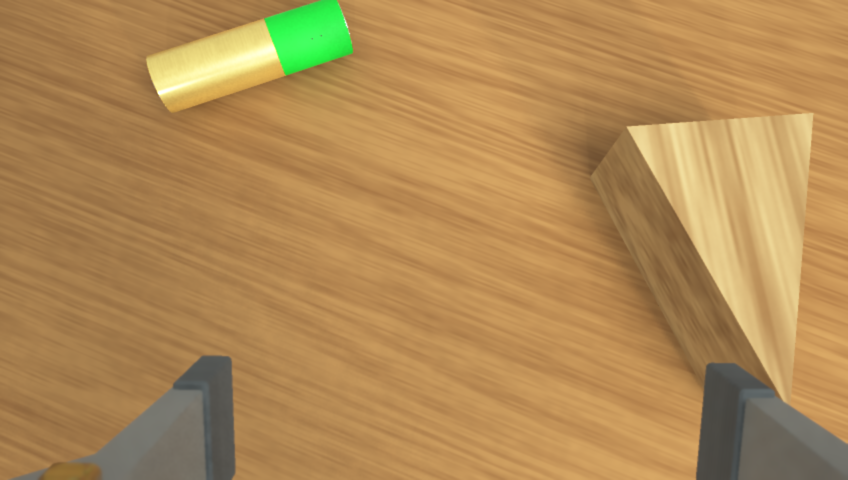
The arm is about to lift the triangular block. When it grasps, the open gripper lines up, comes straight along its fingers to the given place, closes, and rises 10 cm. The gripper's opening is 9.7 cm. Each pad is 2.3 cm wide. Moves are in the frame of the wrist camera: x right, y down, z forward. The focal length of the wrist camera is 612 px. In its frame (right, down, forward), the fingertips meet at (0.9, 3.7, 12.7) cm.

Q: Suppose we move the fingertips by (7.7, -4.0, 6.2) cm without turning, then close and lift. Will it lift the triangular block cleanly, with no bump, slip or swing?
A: Yes.
